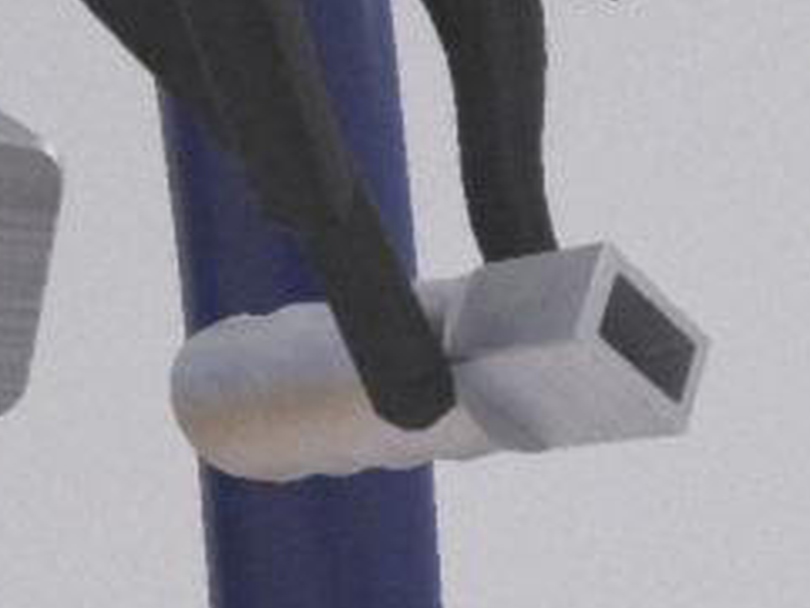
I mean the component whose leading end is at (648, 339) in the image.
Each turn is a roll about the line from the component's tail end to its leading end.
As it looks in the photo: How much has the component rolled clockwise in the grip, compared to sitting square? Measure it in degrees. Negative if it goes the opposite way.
+30
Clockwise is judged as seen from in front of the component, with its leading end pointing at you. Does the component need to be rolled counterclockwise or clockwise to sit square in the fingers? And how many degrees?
Counterclockwise, 30°
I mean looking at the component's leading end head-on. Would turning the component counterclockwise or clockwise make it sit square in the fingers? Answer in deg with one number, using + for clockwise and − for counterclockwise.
-30
